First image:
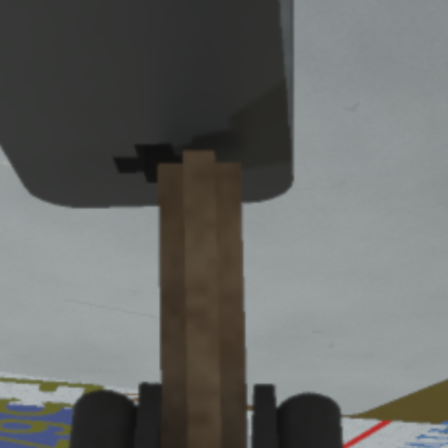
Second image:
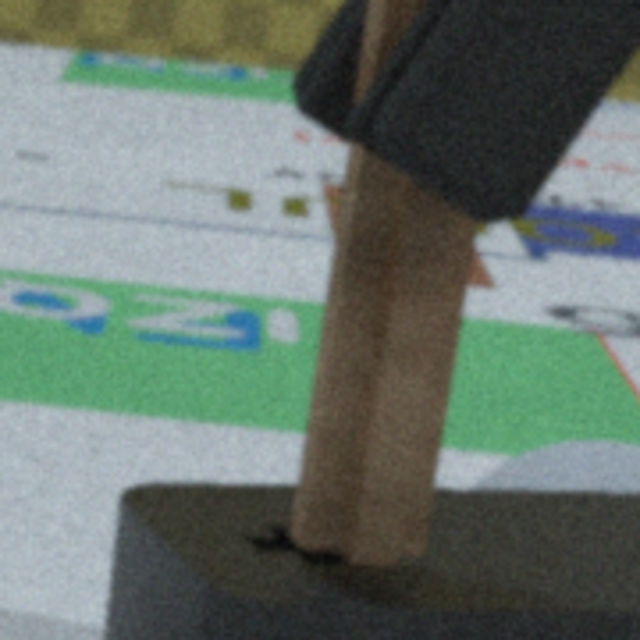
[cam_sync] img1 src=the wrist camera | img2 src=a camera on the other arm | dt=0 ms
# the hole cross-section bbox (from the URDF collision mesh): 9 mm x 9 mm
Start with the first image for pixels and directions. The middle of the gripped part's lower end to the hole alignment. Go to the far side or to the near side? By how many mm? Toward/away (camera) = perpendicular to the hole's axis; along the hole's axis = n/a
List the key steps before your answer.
The first image: leading end at (199,170), hole at (158,164)
The second image: leading end at (356,544), hole at (311,544)
Let g be the gap along the axis, d the offset away from the first image's camera, and s the offset to the right in the first image
s ≈ 4.2 mm
In the first image it looks 0.5 mm out along the axis: 0.9 g + 0.43 d - 0.01 s = 0.5
In the second image it looks 2.9 mm across the axis (right is positive): -0.97 d + 0.26 s = 2.9
Solving: g = 1.5 mm, d = -1.9 mm
Final answer: Far side, 1.9 mm

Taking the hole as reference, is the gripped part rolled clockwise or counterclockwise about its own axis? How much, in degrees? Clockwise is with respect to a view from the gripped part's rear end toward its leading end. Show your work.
Across its leading end, its midline runs from (158,171) to (240,169)
Matched to the hole, that would run from (158,172) to (240,167)
So it's rolled about 6° clockwise
Final answer: Clockwise, 6°

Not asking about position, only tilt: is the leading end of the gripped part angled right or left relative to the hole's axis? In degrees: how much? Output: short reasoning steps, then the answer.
Leading end at (199,170)
20 mm back along its center line: (203,359)
If it were straight, that would be at (195,360)
The difference has a component of 7.2 px right
At about 10.22 px/mm, that's 7.2 / 10.22 = 0.7 mm
Its rear end leans asin(0.7 / 20) = 2° that way, so its leading end points left
Final answer: Left, 2°

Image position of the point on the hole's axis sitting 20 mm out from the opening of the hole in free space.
(154,350)

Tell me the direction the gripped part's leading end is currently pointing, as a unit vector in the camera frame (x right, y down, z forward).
[-0.02, -0.98, 0.21]

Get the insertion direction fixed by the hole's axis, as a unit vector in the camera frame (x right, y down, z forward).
[0.02, -0.98, 0.20]

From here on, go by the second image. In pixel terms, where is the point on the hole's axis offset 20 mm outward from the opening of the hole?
(350,255)

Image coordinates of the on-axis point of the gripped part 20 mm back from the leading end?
(403,249)

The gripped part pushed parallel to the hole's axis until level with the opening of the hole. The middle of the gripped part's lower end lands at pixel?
(353,564)

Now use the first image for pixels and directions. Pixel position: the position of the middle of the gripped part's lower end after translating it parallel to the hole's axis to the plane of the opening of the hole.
(199,156)

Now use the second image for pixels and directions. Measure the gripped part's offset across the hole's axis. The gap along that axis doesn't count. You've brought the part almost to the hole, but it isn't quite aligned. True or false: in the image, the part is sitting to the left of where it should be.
False
